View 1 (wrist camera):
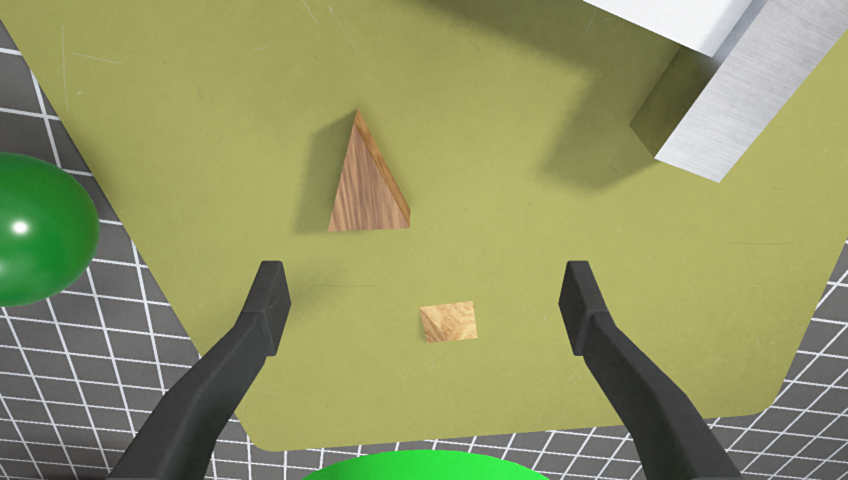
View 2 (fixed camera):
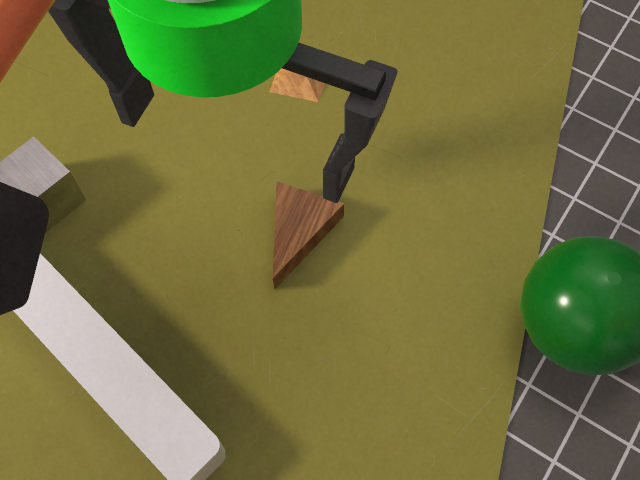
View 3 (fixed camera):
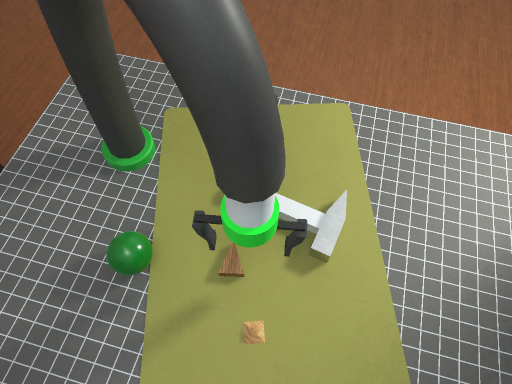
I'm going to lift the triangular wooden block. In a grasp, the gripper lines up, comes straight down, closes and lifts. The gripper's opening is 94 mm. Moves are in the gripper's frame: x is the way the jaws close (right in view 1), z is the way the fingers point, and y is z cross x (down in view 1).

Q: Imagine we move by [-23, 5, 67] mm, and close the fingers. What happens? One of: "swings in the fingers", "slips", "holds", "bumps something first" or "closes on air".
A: holds
